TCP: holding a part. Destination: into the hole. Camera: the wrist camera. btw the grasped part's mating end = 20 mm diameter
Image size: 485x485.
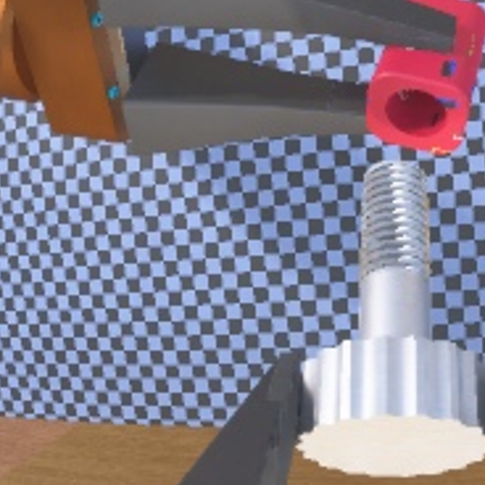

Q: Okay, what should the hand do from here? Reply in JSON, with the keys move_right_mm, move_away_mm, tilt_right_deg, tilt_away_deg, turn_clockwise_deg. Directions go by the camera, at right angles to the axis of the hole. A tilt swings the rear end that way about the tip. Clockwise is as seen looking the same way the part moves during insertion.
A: {"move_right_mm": 0.2, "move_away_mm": -6.3, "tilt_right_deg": -13, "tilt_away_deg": 0, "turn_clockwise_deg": 0}
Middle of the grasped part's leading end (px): (394,179)
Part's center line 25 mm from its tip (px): (395,246)
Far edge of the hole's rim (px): (409,134)
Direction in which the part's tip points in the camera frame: [0.01, -0.79, 0.62]
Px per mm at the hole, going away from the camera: 2.3
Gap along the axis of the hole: 24.2 mm
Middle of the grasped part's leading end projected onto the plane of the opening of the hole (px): (411,126)
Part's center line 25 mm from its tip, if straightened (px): (375,242)
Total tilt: 13.4°
